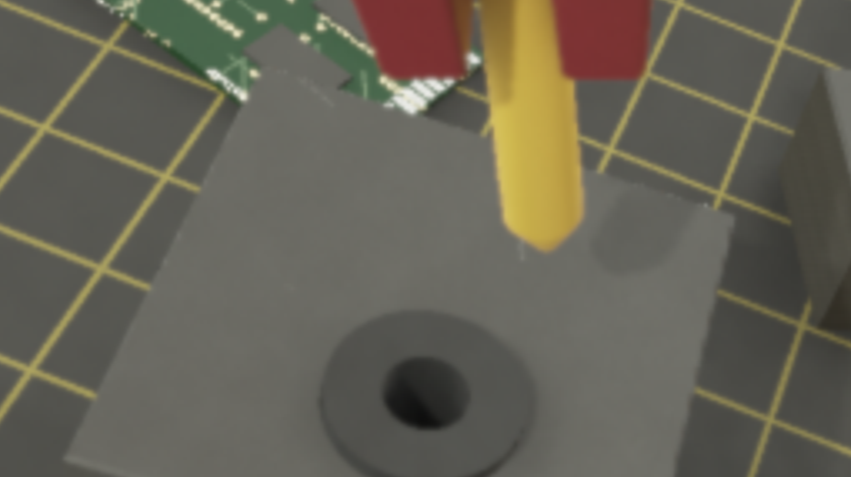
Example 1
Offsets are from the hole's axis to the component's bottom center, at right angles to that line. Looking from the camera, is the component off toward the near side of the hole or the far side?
Far side

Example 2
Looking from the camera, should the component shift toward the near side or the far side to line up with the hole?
Near side

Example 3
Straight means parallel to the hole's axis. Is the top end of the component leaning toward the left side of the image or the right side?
Left side

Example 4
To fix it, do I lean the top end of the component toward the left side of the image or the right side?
Right side

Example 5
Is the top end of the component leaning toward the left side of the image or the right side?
Left side

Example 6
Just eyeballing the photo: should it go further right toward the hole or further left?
It should go further left.
